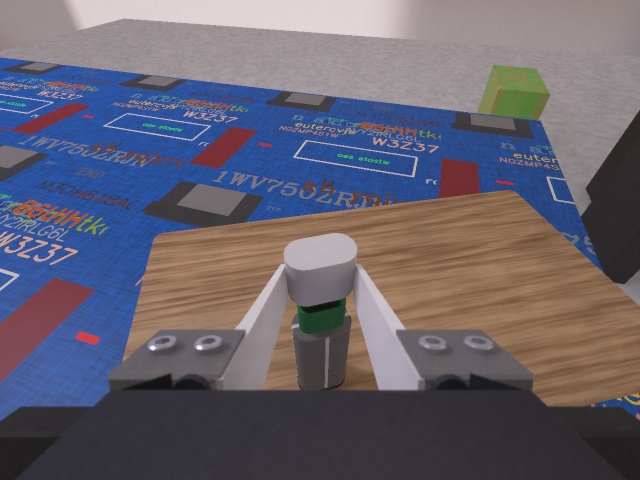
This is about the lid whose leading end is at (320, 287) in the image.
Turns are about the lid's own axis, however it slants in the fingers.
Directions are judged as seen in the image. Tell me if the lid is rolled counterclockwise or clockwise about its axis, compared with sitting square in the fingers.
counterclockwise
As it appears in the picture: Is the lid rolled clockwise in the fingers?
no
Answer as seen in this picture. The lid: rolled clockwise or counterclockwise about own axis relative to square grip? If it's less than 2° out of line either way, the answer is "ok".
counterclockwise
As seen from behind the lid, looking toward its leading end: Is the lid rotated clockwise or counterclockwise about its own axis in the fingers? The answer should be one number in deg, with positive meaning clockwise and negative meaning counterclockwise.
-14.9
